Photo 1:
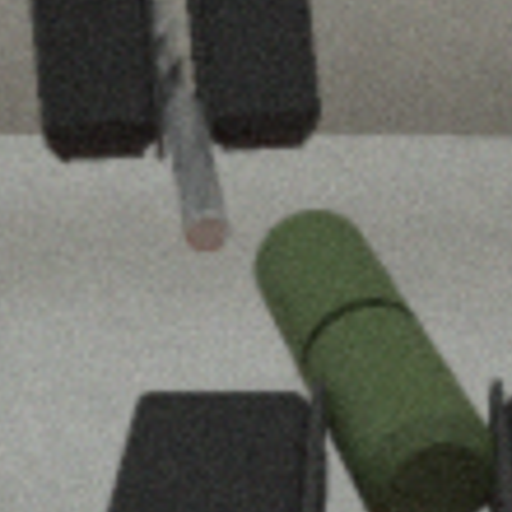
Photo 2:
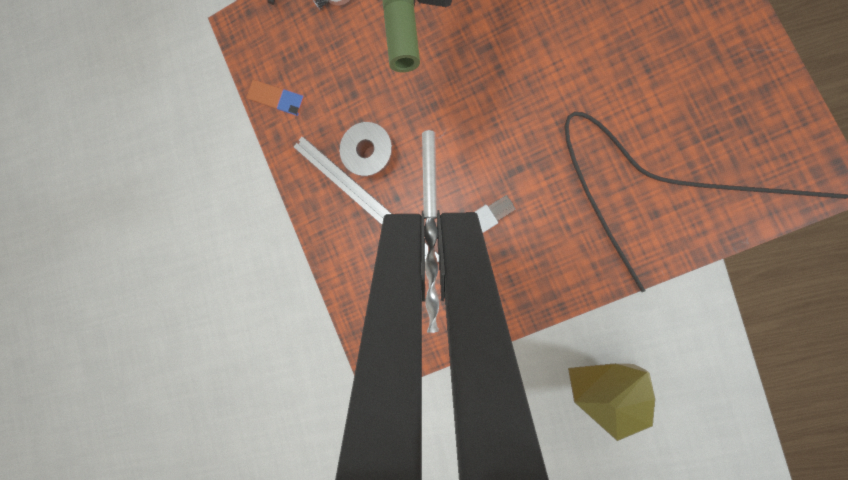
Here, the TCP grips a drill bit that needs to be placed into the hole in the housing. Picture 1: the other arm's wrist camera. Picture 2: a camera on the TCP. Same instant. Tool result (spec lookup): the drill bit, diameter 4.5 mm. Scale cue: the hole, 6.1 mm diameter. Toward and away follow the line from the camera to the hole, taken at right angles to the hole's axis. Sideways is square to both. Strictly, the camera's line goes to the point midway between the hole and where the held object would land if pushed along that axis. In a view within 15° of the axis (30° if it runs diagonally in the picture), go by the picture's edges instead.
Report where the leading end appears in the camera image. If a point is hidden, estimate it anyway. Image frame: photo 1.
[207, 233]
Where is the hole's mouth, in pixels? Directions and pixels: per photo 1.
[311, 264]
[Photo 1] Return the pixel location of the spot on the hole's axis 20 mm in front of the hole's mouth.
[262, 177]
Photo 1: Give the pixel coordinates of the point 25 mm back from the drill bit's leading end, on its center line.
[186, 128]
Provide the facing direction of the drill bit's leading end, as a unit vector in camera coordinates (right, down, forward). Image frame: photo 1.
[0.18, 0.57, -0.80]
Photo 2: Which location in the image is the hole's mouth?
[404, 64]
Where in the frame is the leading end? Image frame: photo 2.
[428, 132]
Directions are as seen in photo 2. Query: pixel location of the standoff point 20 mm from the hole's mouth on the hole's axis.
[411, 125]
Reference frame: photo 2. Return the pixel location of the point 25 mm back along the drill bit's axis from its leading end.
[430, 206]
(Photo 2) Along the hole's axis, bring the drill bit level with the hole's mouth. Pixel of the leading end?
[421, 71]
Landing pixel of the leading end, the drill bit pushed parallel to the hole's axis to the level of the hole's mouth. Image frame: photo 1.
[251, 330]
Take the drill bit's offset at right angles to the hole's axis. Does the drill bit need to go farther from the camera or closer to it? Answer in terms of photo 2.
Closer to the camera, by 5.6 mm.
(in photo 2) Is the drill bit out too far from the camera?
Yes
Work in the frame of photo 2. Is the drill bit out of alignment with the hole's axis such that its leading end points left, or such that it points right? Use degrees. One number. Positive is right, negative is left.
+5
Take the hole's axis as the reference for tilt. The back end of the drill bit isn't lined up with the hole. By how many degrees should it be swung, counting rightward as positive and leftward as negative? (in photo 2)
+5°
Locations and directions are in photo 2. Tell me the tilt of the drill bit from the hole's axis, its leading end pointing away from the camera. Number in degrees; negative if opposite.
+3
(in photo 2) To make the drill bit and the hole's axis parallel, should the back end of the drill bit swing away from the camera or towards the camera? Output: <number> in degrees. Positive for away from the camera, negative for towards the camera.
+3
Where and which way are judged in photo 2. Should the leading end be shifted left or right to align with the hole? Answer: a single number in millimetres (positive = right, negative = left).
-5.3
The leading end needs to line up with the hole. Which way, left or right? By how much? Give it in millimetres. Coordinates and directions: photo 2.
5.3 mm left
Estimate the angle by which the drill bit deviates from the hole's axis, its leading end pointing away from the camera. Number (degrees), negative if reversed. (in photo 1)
+1
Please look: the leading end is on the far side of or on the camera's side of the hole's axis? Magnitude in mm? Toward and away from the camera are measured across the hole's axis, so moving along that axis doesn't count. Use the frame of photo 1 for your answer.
3.0 mm to the far side
